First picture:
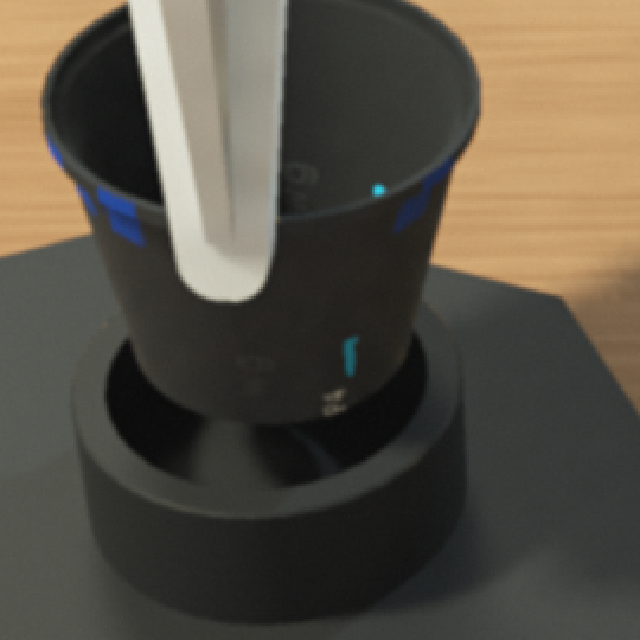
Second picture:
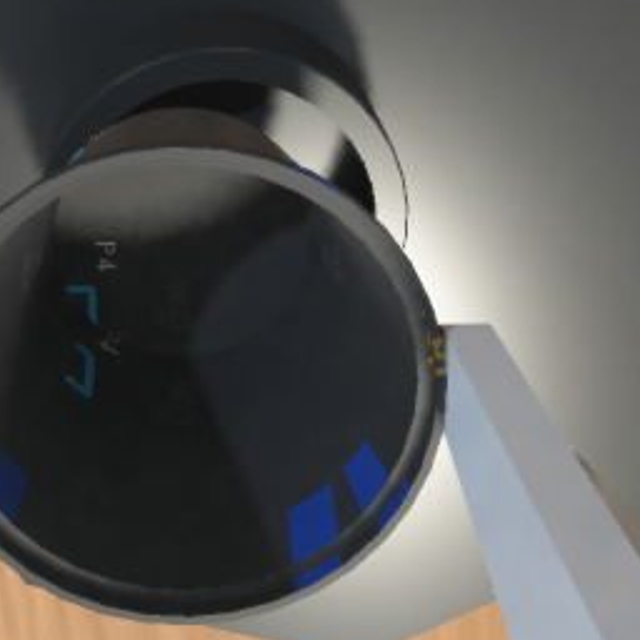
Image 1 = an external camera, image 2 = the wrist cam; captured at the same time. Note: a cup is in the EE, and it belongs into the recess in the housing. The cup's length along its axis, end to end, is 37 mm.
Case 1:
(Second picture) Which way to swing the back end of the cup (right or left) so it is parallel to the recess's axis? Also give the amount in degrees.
1° right

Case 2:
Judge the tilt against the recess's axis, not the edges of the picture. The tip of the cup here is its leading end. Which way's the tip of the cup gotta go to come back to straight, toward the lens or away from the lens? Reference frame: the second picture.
Toward

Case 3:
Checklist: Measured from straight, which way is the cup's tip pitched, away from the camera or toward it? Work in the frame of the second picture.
The tip is pitched 2° away from the camera.

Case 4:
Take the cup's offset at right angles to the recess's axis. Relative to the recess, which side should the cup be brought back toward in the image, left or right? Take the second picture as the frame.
Right

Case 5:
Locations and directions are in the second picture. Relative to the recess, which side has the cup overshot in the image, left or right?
Left

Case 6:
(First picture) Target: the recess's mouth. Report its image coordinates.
(266,377)

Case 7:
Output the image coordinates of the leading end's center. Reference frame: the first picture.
(272,332)

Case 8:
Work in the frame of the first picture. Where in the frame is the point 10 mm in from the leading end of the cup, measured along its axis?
(269,269)

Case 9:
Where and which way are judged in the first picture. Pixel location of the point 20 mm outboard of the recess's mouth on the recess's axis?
(253,252)

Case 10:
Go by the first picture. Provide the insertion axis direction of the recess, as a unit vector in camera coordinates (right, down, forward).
[0.04, 0.80, 0.60]

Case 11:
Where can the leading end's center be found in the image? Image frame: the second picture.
(181,235)

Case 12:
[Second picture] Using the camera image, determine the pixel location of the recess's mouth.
(223,225)

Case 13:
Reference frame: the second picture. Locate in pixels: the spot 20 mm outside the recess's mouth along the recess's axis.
(233,305)

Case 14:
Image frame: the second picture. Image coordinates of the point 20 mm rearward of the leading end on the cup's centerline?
(182,312)

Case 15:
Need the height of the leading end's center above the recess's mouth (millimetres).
2.8

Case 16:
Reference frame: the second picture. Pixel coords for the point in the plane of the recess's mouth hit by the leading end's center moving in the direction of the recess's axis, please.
(181,226)

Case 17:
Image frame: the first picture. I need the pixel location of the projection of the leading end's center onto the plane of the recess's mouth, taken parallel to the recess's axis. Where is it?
(274,348)
